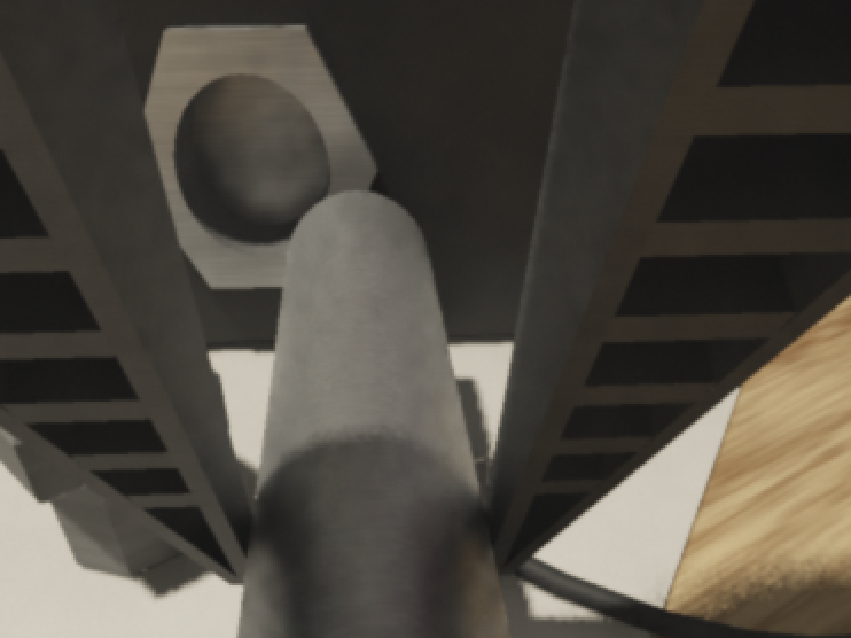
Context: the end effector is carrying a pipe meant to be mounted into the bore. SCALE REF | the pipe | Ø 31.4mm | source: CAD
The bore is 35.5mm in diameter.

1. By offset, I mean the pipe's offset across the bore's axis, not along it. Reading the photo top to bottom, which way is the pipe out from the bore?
Toward the bottom
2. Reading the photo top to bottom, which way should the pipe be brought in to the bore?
Toward the top
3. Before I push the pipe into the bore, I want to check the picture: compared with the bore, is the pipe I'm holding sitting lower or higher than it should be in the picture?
lower
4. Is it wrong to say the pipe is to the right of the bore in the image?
No
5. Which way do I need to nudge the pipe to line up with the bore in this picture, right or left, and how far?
Left, 23 mm
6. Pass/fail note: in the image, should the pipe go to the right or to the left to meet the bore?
To the left
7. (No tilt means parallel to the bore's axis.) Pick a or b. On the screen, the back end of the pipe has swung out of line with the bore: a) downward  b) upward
a
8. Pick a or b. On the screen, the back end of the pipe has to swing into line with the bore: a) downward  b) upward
b
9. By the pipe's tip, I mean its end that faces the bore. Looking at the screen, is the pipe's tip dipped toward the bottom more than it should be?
No
